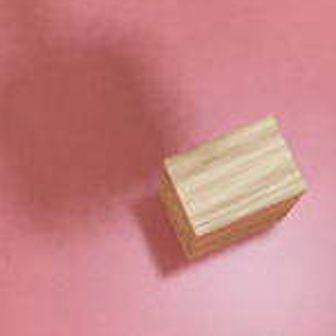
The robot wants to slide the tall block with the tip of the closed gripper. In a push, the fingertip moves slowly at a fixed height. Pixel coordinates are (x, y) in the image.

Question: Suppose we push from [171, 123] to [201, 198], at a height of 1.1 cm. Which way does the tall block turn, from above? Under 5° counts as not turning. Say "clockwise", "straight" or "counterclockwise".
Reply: counterclockwise
